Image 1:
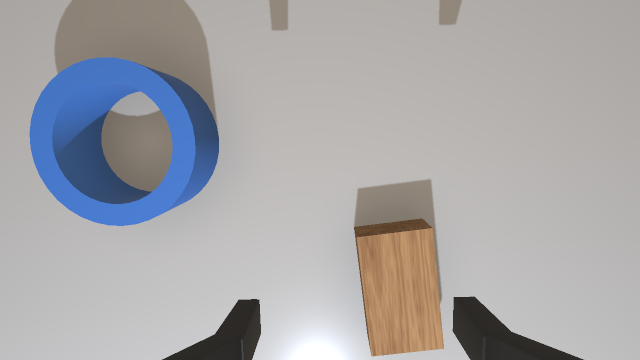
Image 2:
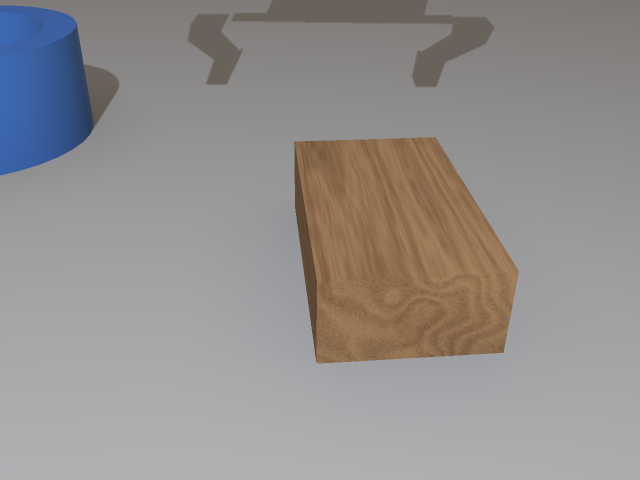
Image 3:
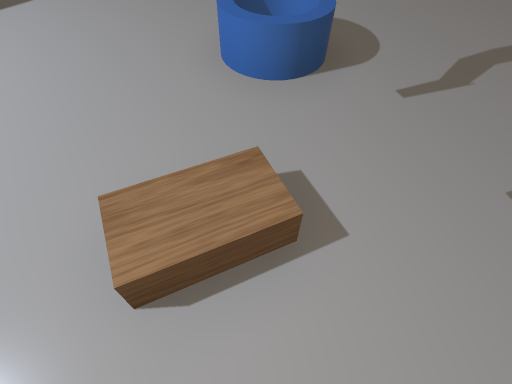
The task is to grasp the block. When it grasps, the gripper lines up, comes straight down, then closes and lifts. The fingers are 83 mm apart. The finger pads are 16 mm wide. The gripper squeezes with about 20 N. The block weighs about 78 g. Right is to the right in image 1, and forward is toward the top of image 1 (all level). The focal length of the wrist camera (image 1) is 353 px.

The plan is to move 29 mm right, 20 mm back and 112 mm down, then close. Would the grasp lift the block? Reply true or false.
true
